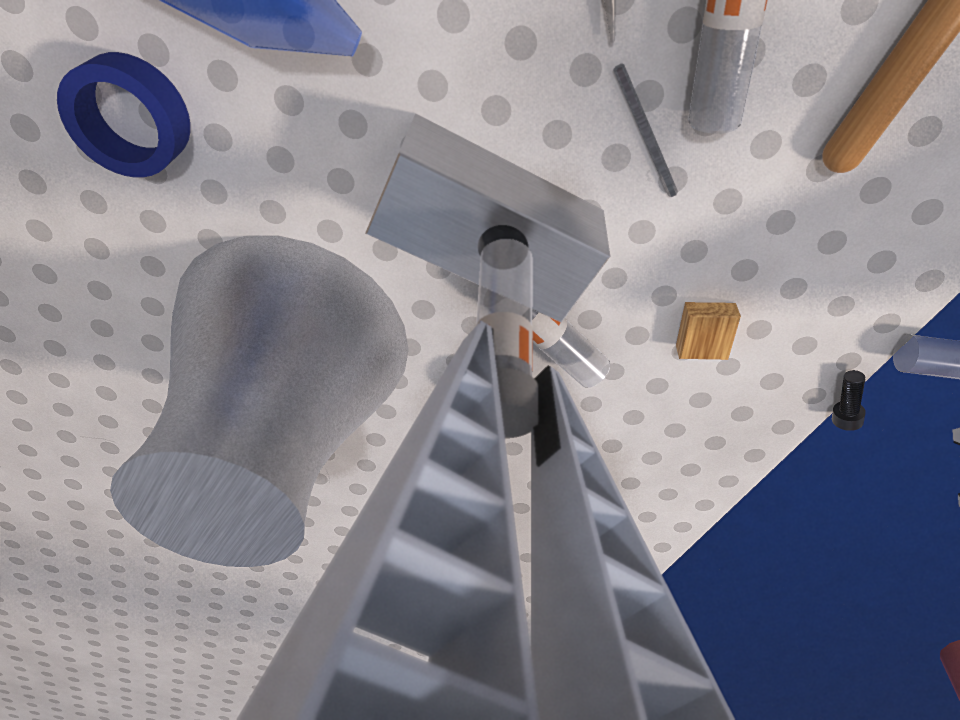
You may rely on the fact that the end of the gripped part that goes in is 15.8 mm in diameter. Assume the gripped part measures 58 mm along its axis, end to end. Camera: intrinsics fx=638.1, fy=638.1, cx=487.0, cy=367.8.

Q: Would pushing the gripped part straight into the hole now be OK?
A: No. Swing the gripped part's back end 2° to the left and 15° toward the viewer, pivoting on its tip. Shift the gripped part 1.3 mm to the left and 3.1 mm away from the viewer. Then guide it straight in.
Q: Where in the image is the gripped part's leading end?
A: (506, 255)
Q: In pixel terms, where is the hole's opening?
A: (503, 247)
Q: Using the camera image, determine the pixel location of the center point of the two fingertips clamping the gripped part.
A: (511, 356)
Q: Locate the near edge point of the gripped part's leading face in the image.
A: (508, 238)
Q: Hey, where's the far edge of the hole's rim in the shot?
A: (501, 269)
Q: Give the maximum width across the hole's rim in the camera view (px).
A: 51 px
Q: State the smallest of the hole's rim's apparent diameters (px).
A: 44 px
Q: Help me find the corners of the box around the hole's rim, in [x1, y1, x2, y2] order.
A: [477, 225, 528, 269]
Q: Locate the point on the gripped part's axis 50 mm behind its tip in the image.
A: (501, 394)
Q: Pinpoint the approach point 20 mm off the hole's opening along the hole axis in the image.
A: (499, 282)
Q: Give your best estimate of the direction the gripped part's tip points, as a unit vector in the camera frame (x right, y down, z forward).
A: [0.04, -0.83, 0.56]
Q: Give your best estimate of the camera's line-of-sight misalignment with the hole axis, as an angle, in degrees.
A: 31°
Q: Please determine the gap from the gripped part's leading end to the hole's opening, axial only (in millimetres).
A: 9.6 mm
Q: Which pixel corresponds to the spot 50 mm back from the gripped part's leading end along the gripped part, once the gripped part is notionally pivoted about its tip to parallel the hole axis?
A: (497, 362)
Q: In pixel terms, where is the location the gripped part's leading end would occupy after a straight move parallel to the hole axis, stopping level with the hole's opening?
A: (507, 239)
